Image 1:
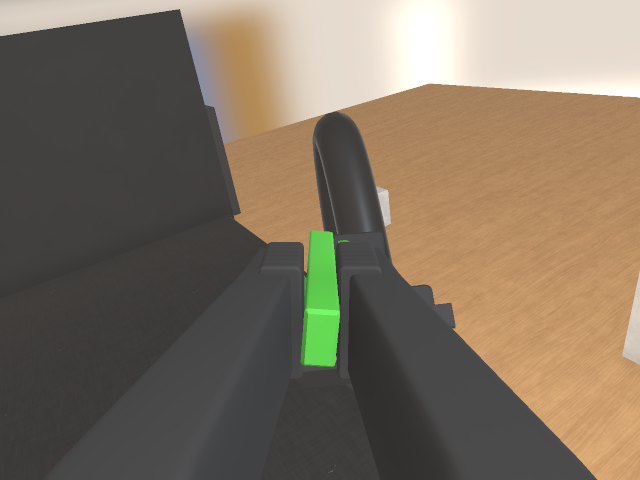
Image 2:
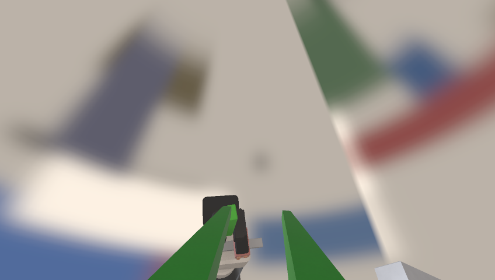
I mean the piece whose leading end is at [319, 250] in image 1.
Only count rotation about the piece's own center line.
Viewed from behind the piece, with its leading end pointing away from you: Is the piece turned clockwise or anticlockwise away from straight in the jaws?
clockwise

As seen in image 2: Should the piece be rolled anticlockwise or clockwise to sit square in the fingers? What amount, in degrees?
4° clockwise

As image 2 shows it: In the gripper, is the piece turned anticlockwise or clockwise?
anticlockwise
